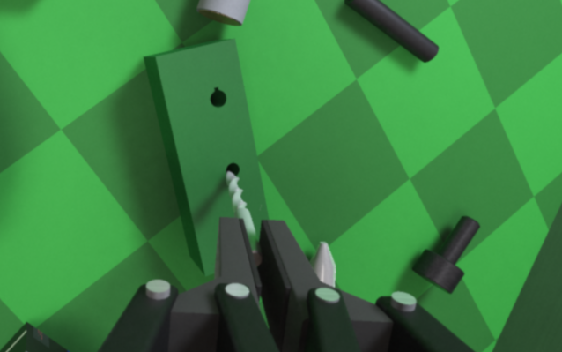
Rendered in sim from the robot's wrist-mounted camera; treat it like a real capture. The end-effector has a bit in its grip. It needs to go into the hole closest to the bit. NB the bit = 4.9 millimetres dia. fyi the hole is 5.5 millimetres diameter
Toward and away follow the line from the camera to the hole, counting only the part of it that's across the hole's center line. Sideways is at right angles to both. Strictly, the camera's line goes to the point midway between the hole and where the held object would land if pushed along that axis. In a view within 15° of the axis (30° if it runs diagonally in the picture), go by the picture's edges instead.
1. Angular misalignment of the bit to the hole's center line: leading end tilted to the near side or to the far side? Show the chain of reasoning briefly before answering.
Leading end at (231, 176)
30 mm back along its center line: (239, 206)
If it were straight, that would be at (264, 196)
The difference has a component of 14.2 px to the near side
At about 2.76 px/mm, that's 14.2 / 2.76 = 5.1 mm
Its back end leans asin(5.1 / 30) = 10° that way, so its leading end points to the far side
=> Far side
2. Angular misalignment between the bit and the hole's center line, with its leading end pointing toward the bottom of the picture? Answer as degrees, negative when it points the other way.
-13
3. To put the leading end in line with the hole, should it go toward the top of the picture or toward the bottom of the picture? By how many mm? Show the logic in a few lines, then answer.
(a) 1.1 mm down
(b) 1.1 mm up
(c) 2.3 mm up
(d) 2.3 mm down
Leading end at (231, 176), hole at (232, 170)
Gap along the axis ≈ 0.5 mm
Pushed straight in, it lands at (231, 176)
Its miss has a component of 6.1 px toward the bottom of the picture
Scale that way ≈ 2.65 px/mm
Offset = 6.1 / 2.65 = 2.3 mm
=> c
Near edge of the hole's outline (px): (227, 166)
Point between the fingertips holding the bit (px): (249, 246)
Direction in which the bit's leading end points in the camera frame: [-0.03, -0.29, 0.96]
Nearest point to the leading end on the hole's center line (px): (233, 170)
